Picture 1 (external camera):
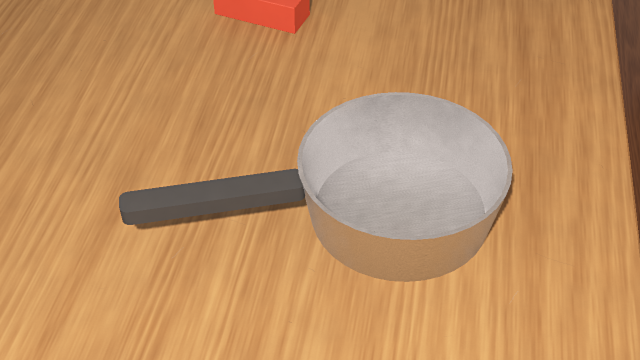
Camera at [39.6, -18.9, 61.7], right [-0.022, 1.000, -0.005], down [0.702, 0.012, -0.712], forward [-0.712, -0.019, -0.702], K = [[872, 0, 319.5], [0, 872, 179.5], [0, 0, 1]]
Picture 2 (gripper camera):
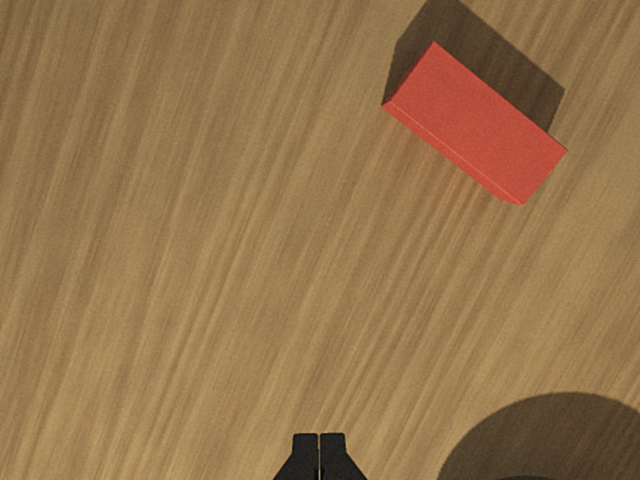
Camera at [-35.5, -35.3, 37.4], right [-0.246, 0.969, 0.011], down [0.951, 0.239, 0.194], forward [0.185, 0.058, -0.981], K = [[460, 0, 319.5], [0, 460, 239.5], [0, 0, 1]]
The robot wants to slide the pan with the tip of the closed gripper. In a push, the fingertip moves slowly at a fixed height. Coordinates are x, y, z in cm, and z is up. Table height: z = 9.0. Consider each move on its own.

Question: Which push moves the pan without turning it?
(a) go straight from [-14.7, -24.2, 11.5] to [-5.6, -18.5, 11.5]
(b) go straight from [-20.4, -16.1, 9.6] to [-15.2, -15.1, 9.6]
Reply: (b)
